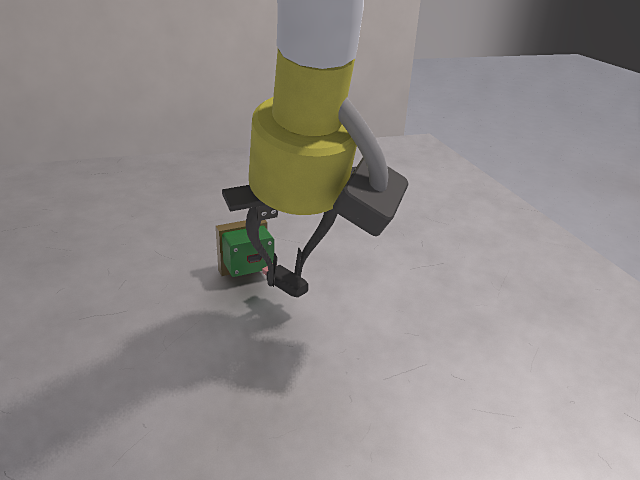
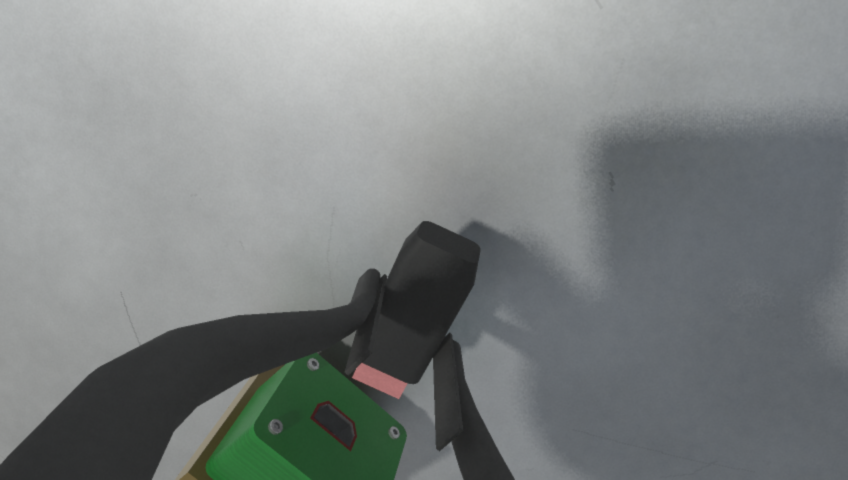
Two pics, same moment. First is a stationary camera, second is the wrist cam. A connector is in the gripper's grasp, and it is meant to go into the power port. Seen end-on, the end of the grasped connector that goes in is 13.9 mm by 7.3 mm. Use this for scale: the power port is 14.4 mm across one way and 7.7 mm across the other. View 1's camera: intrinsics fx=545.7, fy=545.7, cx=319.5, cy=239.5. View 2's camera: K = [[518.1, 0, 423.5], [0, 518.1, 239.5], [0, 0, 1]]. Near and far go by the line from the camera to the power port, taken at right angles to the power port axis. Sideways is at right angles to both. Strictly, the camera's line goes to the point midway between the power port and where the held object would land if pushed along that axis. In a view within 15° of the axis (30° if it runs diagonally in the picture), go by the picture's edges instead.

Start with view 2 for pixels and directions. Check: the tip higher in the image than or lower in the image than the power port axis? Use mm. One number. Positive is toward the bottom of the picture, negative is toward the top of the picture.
-2.7

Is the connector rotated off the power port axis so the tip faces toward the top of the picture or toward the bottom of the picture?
Down

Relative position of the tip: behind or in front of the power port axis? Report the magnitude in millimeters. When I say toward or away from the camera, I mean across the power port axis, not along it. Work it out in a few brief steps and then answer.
View 2: tip at (378, 379), power port at (336, 422)
View 1: tip at (267, 268), power port at (254, 258)
Let g be the gap along the axis, d the offset away from view 2's camera, and s the offset downward in view 2
s ≈ -2.7 mm
In view 2 it looks 15.5 mm out along the axis: 0.69 g + 0.72 d + 0.01 s = 15.5
In view 1 it looks 4.3 mm across the axis (right is positive): -0.76 d - 0.65 s = 4.3
Solving: g = 26.0 mm, d = -3.3 mm
Answer: In front, 3.3 mm

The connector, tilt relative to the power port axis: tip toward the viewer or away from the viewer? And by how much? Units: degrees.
Away, 8°

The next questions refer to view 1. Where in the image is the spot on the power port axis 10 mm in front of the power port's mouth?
(258, 263)

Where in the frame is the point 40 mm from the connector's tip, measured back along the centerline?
(296, 286)

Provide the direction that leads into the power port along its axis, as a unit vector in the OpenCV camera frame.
[-0.43, -0.47, 0.77]

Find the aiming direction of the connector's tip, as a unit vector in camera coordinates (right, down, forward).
[-0.72, -0.38, 0.59]

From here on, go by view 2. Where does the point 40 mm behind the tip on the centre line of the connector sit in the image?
(434, 270)

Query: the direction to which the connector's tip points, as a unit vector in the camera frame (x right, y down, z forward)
[-0.38, 0.79, 0.49]

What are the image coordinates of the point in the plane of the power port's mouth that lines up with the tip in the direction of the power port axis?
(324, 420)

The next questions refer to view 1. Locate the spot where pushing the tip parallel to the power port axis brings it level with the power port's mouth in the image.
(258, 255)
